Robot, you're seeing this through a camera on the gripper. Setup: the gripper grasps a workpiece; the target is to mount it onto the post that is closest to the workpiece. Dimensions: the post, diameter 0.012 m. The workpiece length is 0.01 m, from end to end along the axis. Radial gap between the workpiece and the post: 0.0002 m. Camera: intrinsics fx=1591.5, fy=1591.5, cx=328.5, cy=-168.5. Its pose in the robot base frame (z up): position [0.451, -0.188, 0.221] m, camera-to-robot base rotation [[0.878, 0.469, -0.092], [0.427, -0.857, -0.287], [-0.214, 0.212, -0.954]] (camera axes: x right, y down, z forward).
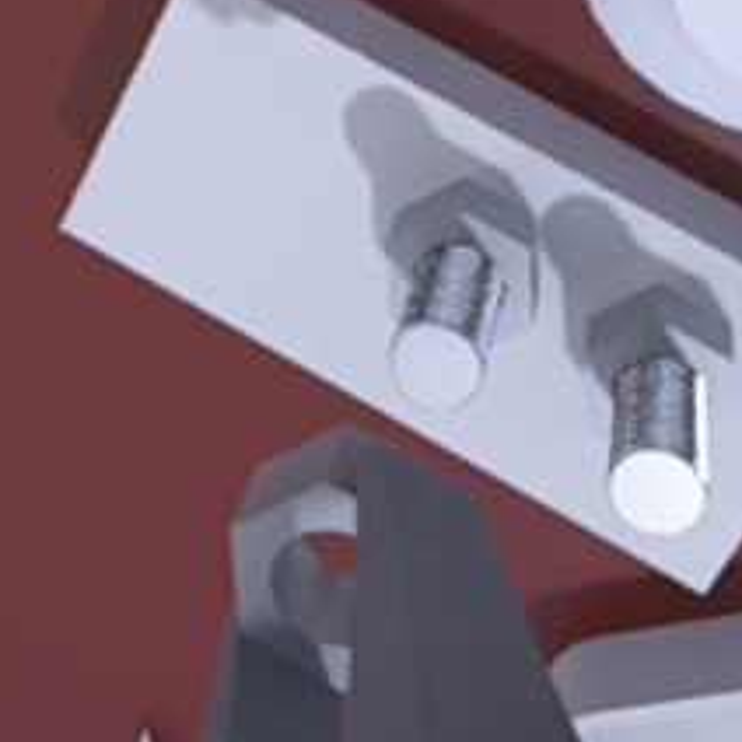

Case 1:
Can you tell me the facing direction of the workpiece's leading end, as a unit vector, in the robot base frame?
[0.00, 0.00, -1.00]
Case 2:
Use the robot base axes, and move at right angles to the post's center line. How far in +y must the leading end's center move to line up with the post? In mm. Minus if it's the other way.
-1.9
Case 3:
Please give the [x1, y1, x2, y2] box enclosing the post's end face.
[388, 324, 482, 411]
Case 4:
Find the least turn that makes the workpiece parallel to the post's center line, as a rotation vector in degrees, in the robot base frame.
[0, 0, 0]
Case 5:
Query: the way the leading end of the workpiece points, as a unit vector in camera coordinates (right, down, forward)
[0.21, -0.21, 0.95]
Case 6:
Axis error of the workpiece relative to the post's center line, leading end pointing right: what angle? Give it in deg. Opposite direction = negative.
0
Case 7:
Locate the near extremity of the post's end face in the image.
(447, 327)
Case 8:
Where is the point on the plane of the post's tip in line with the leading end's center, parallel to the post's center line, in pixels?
(412, 339)
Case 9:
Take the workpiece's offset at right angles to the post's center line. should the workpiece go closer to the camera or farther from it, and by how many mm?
farther from the camera, 2.7 mm
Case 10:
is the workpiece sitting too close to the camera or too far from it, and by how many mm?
too close to the camera, 2.7 mm
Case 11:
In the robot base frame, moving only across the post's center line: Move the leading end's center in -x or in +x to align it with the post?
+x
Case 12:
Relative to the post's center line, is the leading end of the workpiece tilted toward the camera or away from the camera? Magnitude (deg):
0°
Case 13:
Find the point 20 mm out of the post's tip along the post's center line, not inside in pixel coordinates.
(407, 467)
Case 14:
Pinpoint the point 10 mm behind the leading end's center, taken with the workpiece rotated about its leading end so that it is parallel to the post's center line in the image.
(334, 587)
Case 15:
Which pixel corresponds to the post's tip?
(435, 368)
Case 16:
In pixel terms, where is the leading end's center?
(355, 520)
